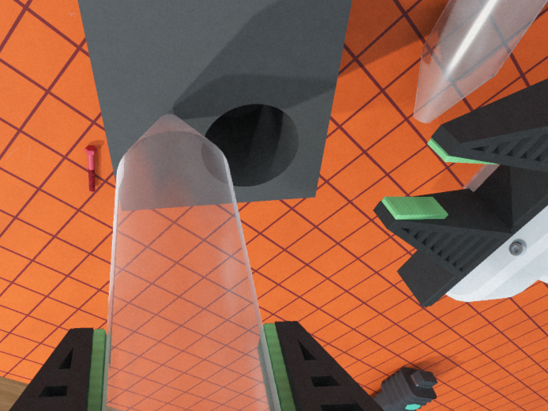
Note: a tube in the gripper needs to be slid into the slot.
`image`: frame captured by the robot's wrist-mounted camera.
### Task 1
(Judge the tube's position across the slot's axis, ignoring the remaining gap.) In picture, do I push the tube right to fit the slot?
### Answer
Yes
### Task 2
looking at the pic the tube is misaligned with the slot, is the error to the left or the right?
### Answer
to the left
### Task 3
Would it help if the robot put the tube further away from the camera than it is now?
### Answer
Yes
